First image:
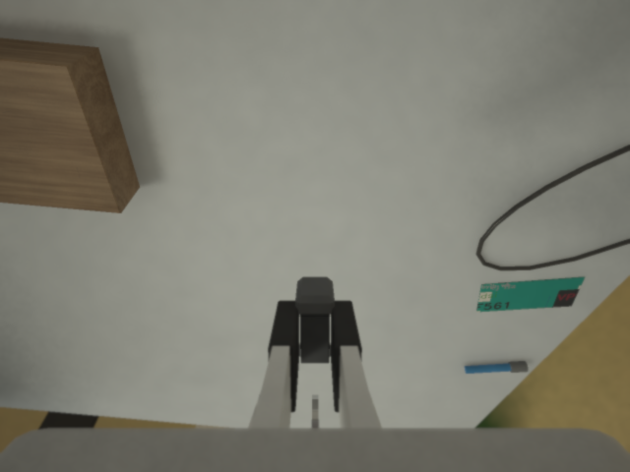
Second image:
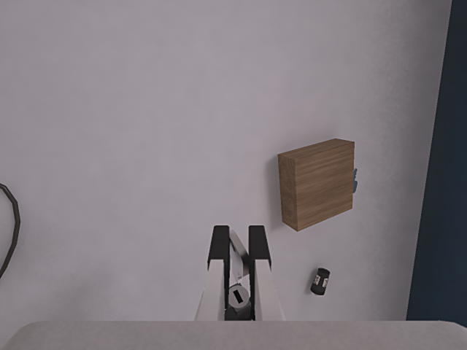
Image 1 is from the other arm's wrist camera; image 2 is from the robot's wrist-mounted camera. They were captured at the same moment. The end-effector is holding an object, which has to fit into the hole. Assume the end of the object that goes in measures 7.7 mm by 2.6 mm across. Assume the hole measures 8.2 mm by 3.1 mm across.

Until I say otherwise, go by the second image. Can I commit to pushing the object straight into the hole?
Yes. It's lined up and straight, so slide it straight in.

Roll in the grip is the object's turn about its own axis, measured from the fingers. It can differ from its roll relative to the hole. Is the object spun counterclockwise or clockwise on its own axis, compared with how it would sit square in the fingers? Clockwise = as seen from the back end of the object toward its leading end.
Counterclockwise
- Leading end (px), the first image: (315, 396)
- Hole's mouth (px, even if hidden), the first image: (314, 350)
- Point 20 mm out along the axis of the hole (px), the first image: (314, 392)
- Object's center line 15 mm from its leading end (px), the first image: (315, 425)
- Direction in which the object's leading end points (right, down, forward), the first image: [-0.01, -0.95, -0.32]
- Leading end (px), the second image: (237, 279)
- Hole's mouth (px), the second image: (238, 296)
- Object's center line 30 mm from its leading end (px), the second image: (237, 250)
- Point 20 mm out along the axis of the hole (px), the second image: (237, 281)
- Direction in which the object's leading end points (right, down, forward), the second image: [0.02, 0.73, 0.69]
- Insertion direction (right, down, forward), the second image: [0.01, 0.73, 0.68]
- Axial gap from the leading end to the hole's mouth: 22.3 mm
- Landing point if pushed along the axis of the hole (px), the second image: (237, 296)
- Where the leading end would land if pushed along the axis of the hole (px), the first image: (315, 349)

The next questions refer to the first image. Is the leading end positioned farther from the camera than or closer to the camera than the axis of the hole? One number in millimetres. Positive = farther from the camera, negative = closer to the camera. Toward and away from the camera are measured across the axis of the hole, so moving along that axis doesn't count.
0.2
